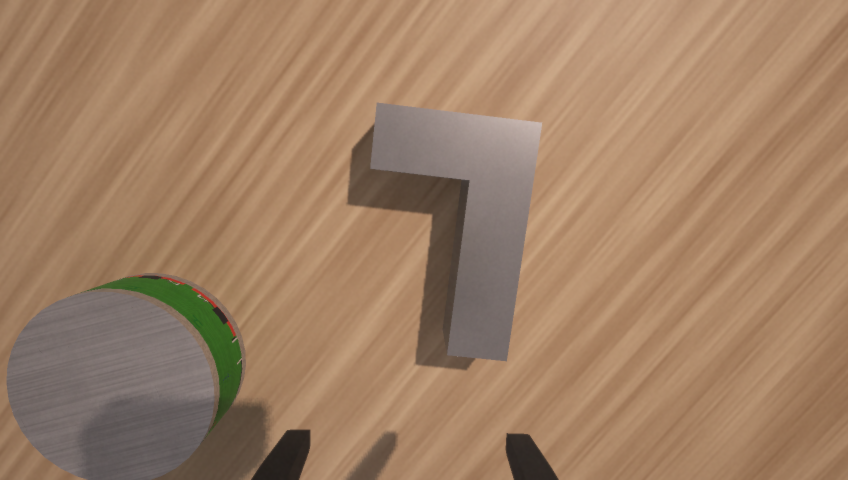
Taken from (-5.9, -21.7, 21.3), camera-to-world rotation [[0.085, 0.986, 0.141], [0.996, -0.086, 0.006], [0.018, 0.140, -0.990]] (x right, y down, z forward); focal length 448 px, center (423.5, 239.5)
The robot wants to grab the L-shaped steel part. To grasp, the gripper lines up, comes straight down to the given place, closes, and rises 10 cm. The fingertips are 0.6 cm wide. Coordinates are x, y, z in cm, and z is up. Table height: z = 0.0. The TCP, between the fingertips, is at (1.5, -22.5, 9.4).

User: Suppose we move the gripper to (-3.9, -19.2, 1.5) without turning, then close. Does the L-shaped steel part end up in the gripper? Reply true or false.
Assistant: true
